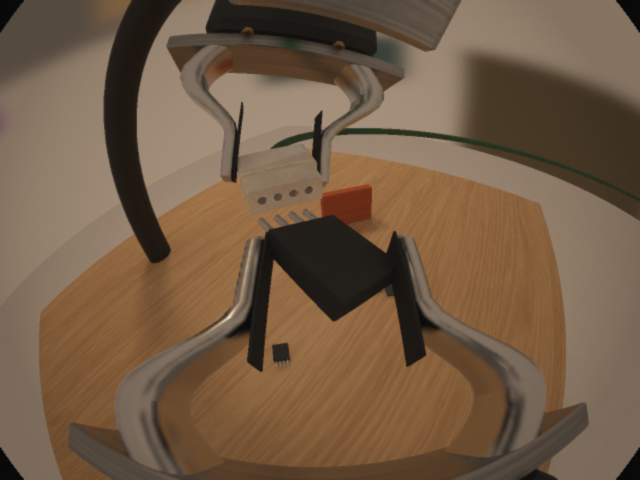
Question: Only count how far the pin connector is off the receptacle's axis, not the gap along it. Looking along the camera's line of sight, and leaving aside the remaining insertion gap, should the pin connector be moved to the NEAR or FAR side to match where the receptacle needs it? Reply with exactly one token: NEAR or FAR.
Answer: FAR

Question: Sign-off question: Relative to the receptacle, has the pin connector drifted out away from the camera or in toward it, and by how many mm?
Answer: In toward the camera, 0.8 mm

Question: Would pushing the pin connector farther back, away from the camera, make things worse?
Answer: No

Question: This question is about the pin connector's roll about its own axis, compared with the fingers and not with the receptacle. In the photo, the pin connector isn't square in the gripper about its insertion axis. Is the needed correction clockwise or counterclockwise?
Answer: Counterclockwise

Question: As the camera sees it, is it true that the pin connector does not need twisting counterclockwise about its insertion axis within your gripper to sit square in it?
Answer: No

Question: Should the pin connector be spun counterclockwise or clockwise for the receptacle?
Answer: Counterclockwise

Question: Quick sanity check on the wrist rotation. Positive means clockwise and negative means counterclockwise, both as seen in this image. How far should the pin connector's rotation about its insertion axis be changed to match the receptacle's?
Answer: -19°

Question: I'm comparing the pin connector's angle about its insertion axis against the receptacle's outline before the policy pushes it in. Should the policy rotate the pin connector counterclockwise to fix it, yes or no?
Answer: Yes.

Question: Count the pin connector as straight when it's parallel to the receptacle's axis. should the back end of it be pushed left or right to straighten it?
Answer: left

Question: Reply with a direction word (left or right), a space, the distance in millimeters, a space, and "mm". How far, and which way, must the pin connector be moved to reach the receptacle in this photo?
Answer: right 2.8 mm

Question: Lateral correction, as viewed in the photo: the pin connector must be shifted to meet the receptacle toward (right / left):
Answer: Right
